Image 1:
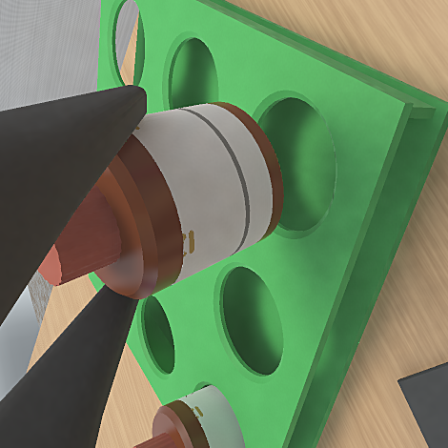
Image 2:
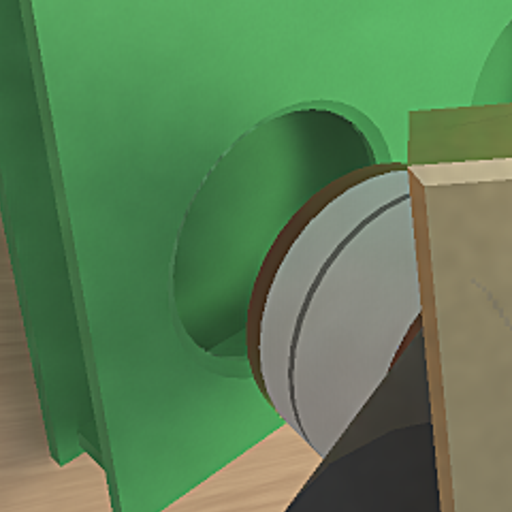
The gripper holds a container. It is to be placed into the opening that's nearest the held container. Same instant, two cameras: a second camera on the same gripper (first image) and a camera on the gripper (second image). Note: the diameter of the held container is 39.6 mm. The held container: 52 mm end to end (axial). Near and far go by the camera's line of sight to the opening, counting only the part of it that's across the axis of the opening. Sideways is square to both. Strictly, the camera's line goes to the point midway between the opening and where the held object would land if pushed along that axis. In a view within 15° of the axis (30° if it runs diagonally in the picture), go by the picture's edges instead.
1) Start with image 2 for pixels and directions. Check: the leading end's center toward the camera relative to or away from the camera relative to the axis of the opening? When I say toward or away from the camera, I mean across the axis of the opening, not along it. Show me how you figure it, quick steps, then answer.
Image 2: leading end at (365, 293), opening at (292, 239)
Image 1: leading end at (237, 172), opening at (284, 166)
Let g be the gap along the axis, d the offset away from image 2's camera, and s the offset downward in image 2
s ≈ 1.3 mm
In image 2 it looks 12.8 mm out along the axis: 0.75 g + 0.67 d = 12.8
In image 1 it looks 0.8 mm across the axis (down is positive): -0.97 d - 0.23 s = 0.8
Solving: g = 18.1 mm, d = -1.1 mm
So: Toward

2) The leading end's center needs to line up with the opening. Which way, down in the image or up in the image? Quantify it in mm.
1.3 mm up

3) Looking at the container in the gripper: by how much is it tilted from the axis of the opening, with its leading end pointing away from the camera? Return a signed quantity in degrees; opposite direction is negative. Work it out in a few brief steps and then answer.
Leading end at (365, 293)
10 mm back along its center line: (405, 320)
If it were straight, that would be at (415, 323)
The difference has a component of 8.8 px toward the camera
At about 4.17 px/mm, that's 8.8 / 4.17 = 2.1 mm
Its rear end leans asin(2.1 / 10) = 12° that way, so its leading end points away from the camera
So: 12
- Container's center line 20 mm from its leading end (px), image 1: (175, 193)
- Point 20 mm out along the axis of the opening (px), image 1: (228, 170)
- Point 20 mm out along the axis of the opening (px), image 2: (382, 292)
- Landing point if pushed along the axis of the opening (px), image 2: (283, 244)
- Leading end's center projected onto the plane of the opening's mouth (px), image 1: (288, 168)
